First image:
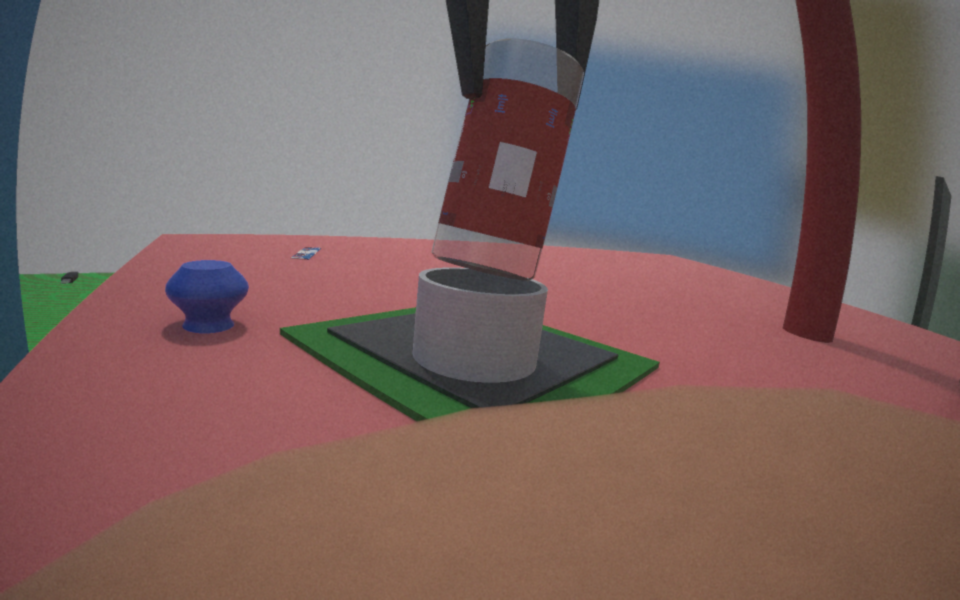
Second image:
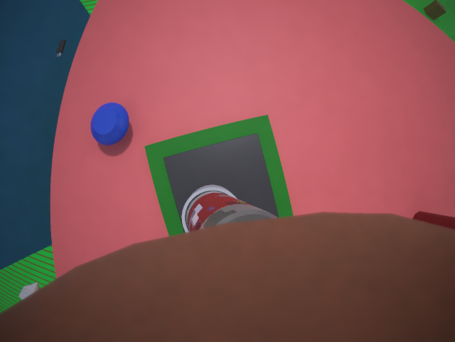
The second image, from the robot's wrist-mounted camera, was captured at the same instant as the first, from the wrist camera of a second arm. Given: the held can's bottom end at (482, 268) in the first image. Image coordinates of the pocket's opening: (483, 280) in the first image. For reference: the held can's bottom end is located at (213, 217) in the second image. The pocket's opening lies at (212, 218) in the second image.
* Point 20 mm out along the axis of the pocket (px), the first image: (488, 240)
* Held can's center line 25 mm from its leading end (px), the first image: (494, 219)
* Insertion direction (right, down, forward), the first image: [-0.11, 0.97, 0.23]
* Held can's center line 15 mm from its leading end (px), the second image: (215, 220)
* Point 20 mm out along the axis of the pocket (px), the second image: (213, 222)
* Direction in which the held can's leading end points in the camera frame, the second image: [-0.25, 0.00, 0.97]
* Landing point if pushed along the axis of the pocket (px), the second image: (212, 216)
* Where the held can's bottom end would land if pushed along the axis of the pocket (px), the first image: (481, 279)

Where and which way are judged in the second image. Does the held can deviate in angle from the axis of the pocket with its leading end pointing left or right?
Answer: Left

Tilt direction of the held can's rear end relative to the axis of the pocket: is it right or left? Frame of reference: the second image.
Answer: Right
